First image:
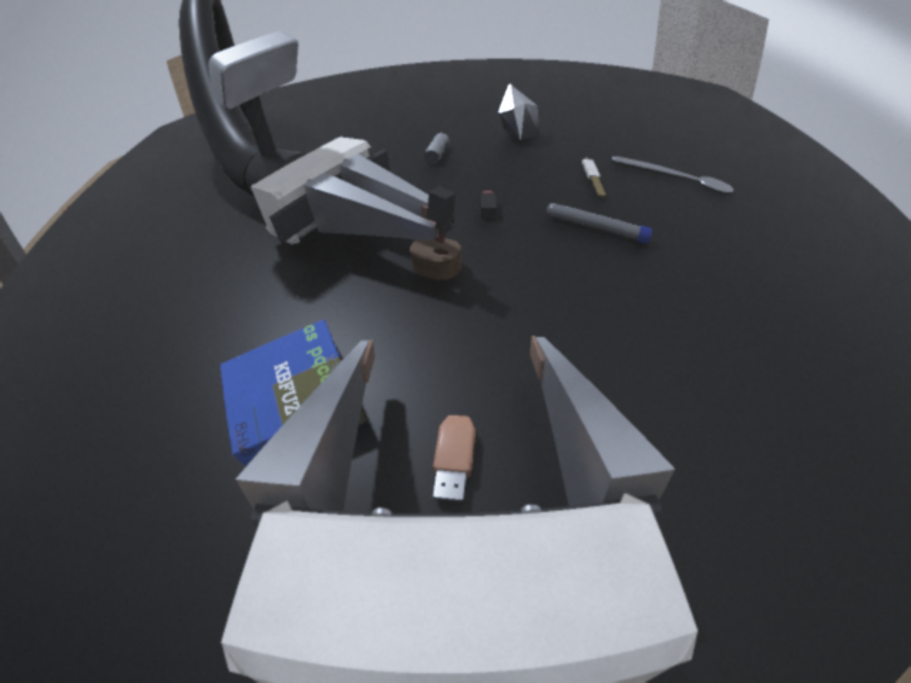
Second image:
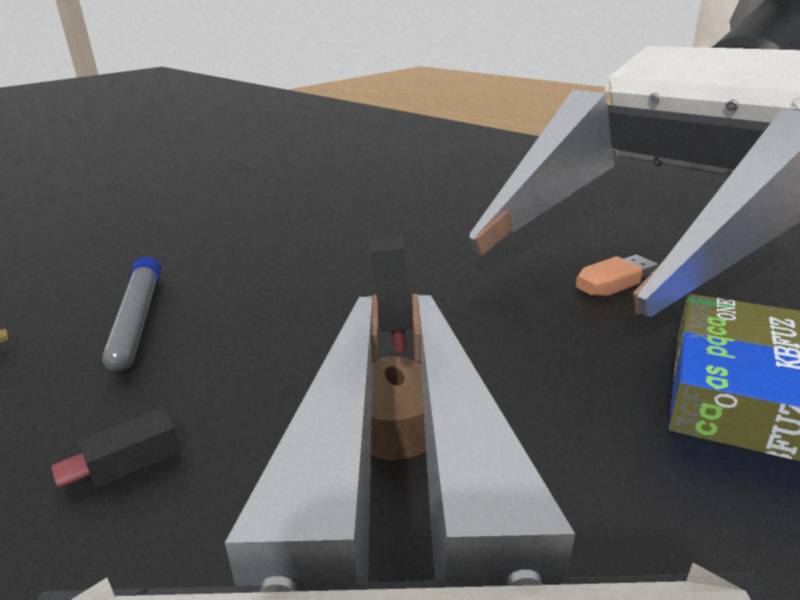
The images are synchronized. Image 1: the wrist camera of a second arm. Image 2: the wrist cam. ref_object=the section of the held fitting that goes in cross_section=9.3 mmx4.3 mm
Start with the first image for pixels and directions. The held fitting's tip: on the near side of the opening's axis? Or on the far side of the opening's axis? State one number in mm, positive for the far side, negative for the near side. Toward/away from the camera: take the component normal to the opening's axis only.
-1.8
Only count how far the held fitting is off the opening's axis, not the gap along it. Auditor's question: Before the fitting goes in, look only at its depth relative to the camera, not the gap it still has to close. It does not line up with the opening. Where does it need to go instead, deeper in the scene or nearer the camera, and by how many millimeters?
Deeper in the scene, 1.8 mm
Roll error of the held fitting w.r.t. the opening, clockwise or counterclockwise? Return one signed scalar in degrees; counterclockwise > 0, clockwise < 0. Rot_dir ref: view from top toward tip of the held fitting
-13
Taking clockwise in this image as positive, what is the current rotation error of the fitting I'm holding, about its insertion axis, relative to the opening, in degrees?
+13°
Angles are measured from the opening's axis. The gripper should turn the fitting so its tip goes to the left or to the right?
So the tip goes to the right.
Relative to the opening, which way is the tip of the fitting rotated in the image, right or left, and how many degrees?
Left, 8 degrees
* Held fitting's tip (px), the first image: (438,239)
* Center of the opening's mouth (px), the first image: (441,251)
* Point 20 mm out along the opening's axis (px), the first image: (438,224)
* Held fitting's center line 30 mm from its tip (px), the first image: (441,195)
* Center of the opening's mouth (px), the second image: (394,375)
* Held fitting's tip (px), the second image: (400,346)
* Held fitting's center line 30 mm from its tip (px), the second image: (387,251)
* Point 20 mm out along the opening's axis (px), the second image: (391,319)
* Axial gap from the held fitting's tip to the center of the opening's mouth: 10.3 mm
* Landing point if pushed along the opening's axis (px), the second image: (401,374)
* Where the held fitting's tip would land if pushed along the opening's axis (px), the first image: (439,253)
